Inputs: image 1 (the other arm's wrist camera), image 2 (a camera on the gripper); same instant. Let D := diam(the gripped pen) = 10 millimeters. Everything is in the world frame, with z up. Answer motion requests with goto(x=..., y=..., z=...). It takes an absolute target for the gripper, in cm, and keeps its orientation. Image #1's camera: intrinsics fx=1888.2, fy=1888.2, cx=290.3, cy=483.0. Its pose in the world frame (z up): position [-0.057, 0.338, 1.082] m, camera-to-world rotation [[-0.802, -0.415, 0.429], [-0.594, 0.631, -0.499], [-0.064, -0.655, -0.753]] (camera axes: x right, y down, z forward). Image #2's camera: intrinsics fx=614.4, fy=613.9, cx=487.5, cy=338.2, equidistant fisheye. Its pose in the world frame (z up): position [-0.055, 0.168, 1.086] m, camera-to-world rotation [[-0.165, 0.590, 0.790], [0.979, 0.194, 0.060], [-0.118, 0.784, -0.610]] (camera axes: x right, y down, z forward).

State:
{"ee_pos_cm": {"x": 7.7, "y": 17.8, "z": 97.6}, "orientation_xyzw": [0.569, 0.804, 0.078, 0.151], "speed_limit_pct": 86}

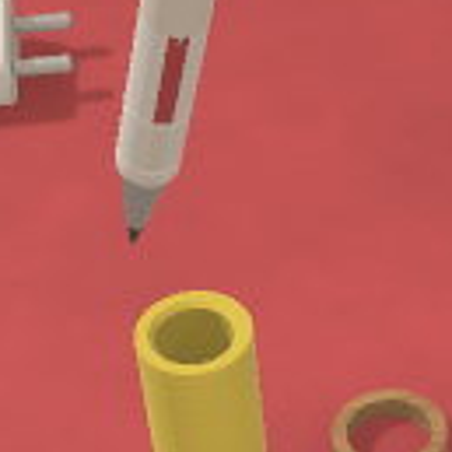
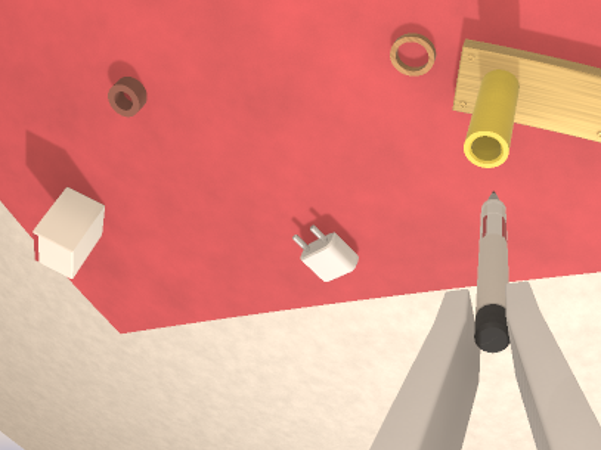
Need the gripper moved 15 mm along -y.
goto(x=7.7, y=16.3, z=97.6)
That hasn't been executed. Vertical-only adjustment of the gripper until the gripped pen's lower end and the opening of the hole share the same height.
goto(x=7.7, y=17.8, z=95.1)
